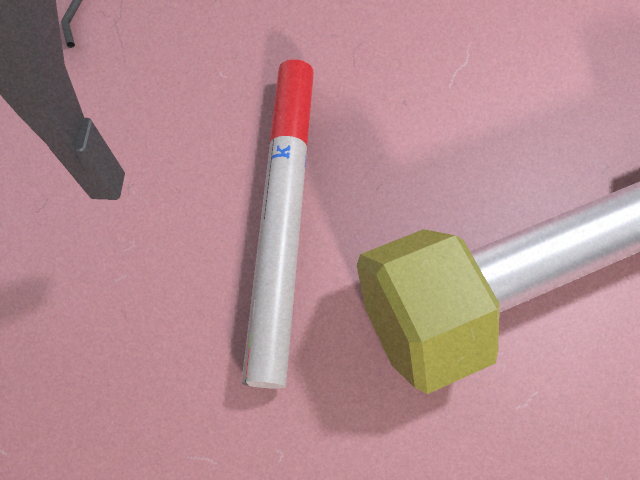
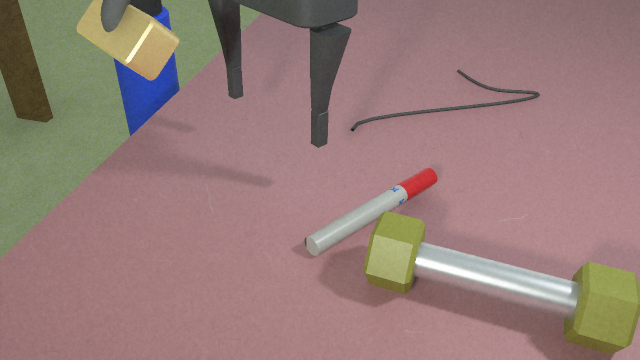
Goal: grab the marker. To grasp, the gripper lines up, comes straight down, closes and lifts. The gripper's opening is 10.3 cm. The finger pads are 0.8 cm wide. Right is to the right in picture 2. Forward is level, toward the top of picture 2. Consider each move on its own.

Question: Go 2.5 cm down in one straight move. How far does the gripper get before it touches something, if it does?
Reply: All the way

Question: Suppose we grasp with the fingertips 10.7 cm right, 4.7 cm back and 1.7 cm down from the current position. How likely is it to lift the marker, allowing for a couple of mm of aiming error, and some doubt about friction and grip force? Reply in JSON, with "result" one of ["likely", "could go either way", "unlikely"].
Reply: {"result": "unlikely"}
